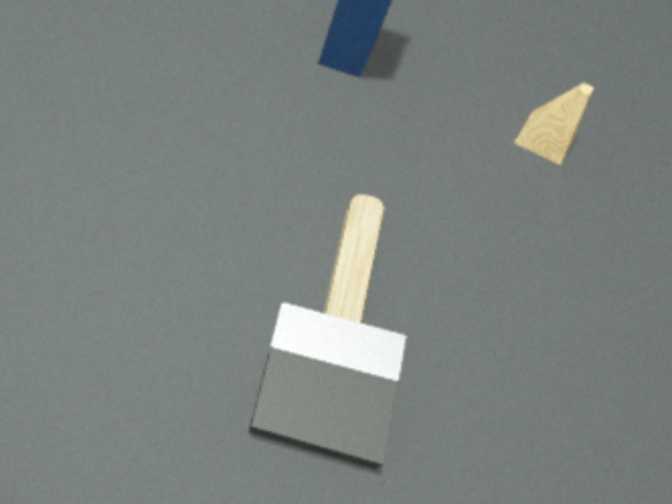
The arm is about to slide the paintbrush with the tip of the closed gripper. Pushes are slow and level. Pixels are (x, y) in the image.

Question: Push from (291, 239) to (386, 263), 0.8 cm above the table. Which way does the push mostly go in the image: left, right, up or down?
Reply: right

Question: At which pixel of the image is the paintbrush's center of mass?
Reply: (335, 343)

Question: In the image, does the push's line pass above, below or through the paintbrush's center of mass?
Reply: Above it

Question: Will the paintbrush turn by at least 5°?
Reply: Yes.
